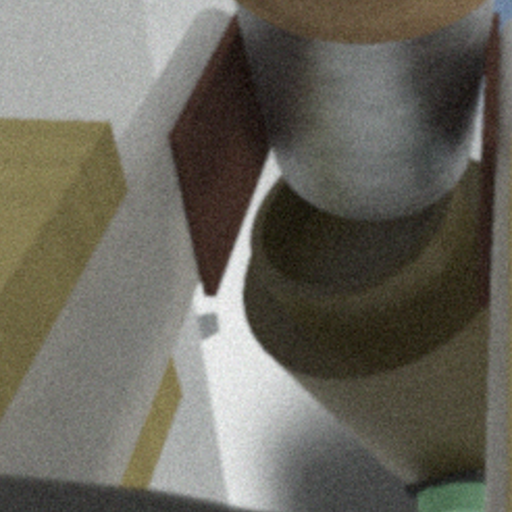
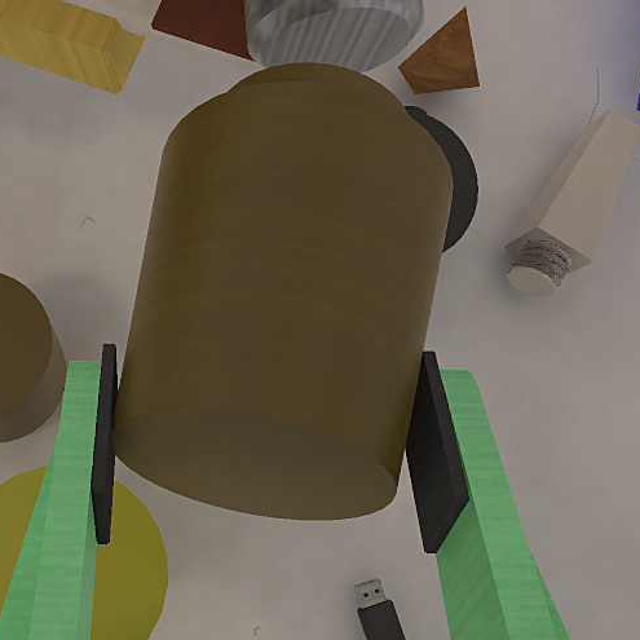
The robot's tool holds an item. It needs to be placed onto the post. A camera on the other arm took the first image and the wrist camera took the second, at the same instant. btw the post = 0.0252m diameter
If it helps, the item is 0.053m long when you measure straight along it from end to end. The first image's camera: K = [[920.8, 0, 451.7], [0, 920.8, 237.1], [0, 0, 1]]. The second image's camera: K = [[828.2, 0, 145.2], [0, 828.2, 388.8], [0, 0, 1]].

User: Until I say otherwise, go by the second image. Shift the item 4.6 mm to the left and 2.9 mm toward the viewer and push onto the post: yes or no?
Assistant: No. That move goes the wrong way. Tilt the item's back end 11.2 deg to the right and 22.4 deg away from the viewer, pivoting on its leading end. Shift the item 4.6 mm to the right and 2.9 mm toward the viewer. Then push it straight on.
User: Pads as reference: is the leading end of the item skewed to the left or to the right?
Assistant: right
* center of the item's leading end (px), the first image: (348,208)
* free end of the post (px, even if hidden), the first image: (373,136)
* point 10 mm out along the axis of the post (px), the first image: (375,174)
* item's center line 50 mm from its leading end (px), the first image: (456,388)
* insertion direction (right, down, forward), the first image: [0.05, -0.42, -0.91]
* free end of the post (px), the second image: (334,47)
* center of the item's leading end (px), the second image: (310,139)
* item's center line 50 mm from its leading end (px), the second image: (252,446)
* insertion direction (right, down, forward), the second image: [-0.06, -0.99, 0.09]
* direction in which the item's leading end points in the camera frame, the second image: [0.22, -0.89, 0.40]
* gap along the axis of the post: 12.0 mm
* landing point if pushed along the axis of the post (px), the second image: (304,62)
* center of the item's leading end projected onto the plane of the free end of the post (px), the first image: (343,164)
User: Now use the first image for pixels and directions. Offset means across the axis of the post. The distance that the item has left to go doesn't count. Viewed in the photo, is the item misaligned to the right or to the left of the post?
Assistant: Left
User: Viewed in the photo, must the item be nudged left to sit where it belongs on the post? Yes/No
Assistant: No
